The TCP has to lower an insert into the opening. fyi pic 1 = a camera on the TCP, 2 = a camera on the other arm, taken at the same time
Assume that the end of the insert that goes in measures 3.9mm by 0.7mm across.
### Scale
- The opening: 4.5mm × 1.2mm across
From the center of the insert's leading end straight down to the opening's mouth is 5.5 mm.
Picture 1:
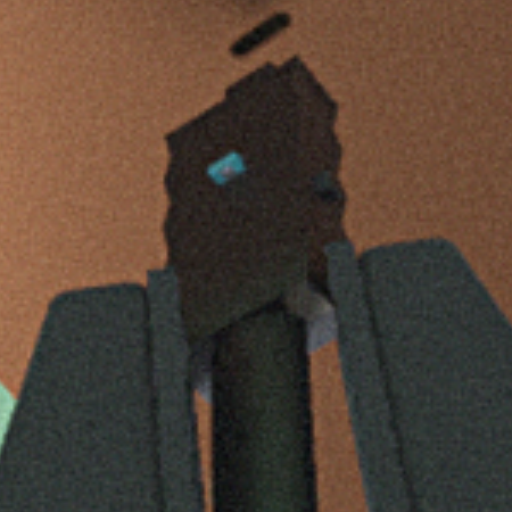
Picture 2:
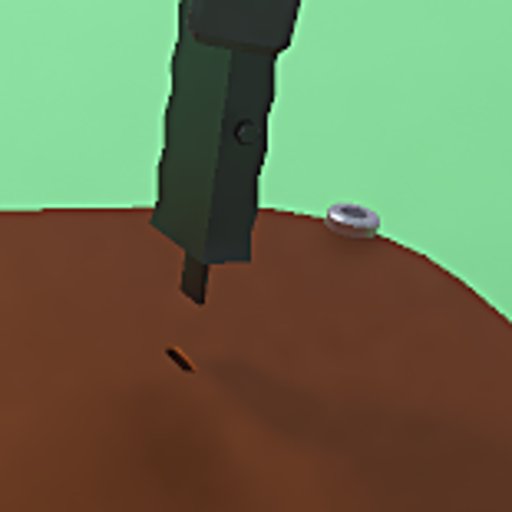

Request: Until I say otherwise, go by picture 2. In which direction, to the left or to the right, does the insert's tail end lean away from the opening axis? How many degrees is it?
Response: Left, 3.7°

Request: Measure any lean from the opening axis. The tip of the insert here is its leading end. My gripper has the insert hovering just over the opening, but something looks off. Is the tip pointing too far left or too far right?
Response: Too far right.

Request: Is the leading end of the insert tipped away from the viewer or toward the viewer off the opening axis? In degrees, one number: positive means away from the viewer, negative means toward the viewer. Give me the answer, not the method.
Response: -5.1

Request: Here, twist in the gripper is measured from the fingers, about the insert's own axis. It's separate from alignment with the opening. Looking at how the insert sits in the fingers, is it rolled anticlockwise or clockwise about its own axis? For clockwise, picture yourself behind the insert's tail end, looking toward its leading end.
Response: Anticlockwise

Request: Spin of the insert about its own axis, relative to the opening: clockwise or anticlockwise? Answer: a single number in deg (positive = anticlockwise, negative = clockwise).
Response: -0.1

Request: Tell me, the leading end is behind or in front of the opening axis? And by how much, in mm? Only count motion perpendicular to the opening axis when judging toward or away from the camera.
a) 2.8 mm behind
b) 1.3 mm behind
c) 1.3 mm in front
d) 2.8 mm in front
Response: b

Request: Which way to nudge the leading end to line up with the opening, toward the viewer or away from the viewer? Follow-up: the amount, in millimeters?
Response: Toward, 1.3 mm
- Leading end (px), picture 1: (249, 77)
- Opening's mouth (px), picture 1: (261, 36)
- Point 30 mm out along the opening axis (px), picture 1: (317, 276)
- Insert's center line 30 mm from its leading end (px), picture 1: (259, 368)
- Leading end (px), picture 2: (192, 297)
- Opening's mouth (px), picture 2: (180, 358)
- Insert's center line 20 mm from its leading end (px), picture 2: (221, 81)
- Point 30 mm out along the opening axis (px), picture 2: (245, 46)
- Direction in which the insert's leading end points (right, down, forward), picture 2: [-0.08, 0.96, 0.28]
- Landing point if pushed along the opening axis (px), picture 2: (180, 352)
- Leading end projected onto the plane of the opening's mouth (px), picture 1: (241, 39)

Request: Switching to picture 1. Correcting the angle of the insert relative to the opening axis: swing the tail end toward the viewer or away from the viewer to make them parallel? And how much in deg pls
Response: Toward, 3.1°
